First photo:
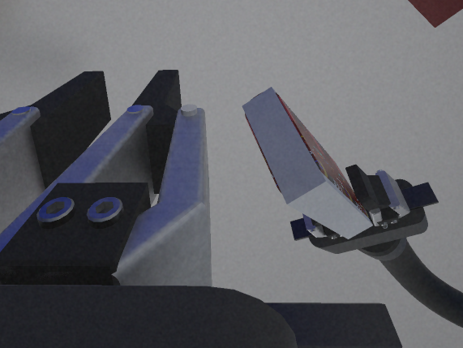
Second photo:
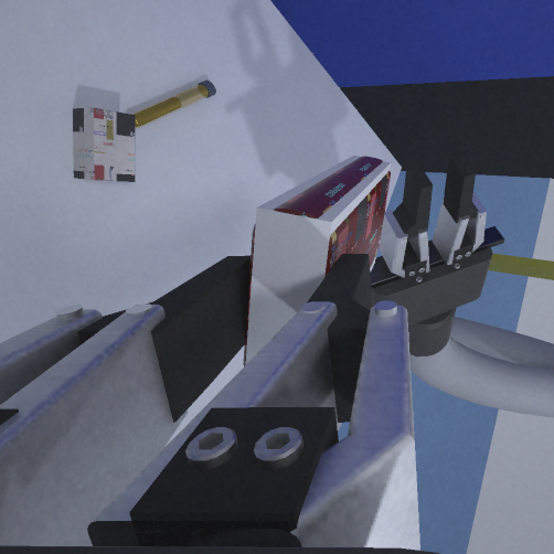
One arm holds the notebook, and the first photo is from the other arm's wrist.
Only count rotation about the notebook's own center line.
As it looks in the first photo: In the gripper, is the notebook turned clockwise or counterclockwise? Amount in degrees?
13° counterclockwise
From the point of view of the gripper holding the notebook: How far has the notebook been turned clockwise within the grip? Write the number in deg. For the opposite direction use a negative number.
13
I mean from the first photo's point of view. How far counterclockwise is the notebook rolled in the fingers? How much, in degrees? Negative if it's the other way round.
13
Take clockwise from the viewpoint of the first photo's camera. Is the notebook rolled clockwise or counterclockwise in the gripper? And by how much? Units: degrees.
13° counterclockwise
